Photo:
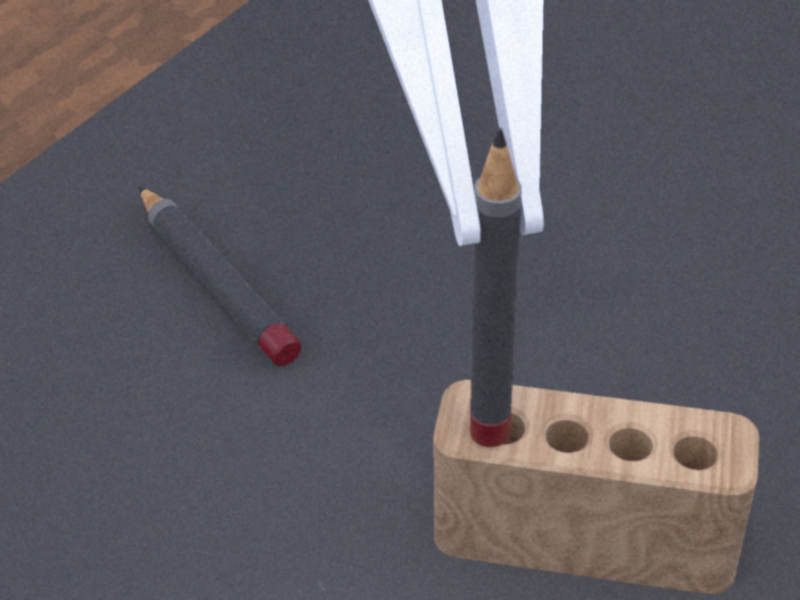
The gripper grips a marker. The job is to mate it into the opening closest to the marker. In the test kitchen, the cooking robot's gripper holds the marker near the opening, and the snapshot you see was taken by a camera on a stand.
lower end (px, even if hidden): (489, 434)
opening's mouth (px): (503, 425)
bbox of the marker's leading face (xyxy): [472, 421, 506, 447]
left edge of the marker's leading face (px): (473, 433)
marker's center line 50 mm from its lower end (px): (493, 313)
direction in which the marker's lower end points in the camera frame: [0.02, 0.72, 0.69]
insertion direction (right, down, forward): [0.02, 0.72, 0.69]
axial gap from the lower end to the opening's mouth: 0.7 mm
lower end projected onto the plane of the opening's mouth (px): (489, 435)

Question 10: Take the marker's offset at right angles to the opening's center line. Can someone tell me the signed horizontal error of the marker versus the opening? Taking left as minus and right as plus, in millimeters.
-4.0 mm

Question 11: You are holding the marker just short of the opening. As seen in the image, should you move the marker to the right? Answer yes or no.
Yes

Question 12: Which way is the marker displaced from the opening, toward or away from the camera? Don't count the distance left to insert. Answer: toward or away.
toward
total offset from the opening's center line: 6.0 mm
